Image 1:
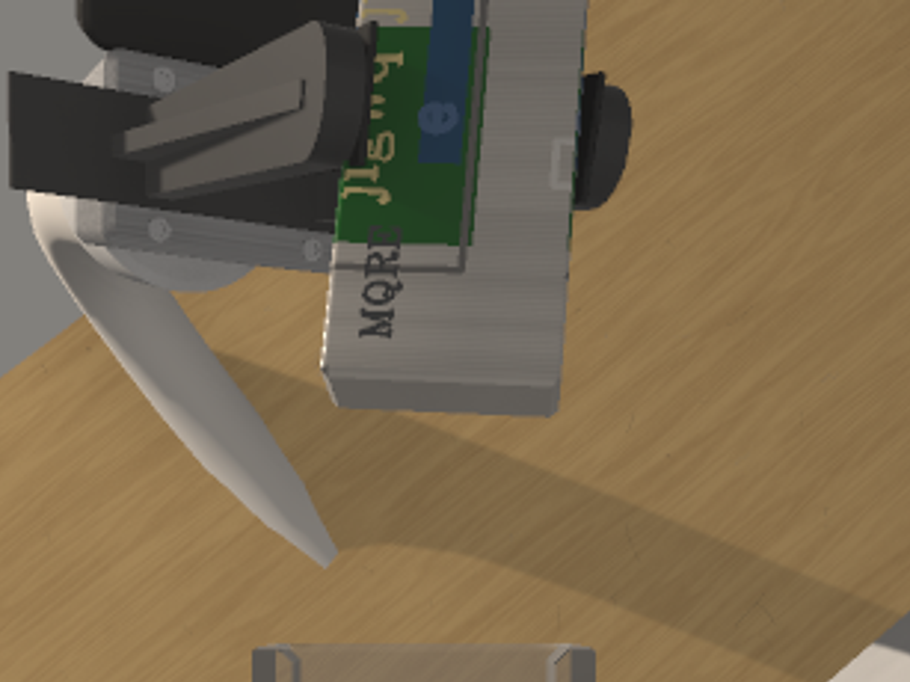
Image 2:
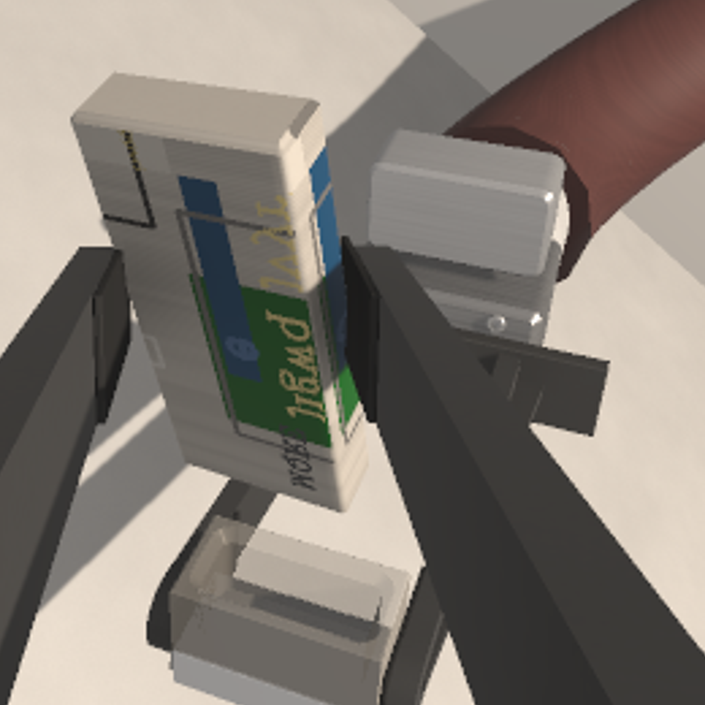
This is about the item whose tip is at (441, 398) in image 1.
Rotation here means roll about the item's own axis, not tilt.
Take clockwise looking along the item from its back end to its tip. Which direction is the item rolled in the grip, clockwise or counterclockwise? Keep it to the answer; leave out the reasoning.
Clockwise

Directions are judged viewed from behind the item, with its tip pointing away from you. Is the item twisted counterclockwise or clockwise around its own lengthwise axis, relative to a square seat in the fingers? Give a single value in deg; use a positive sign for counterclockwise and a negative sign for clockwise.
-27.3

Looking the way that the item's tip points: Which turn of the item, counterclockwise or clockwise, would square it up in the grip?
Counterclockwise

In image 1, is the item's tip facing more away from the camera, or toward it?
Toward
